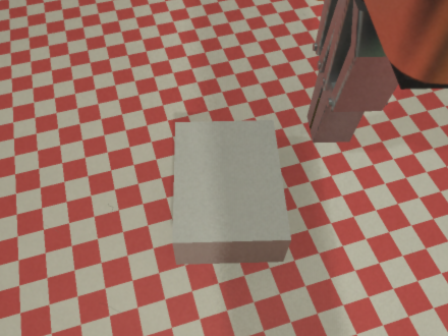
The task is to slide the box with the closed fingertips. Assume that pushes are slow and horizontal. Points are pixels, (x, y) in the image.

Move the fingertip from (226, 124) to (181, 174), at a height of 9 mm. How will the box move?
It slides, and turns counterclockwise by about 25° (seen from above).
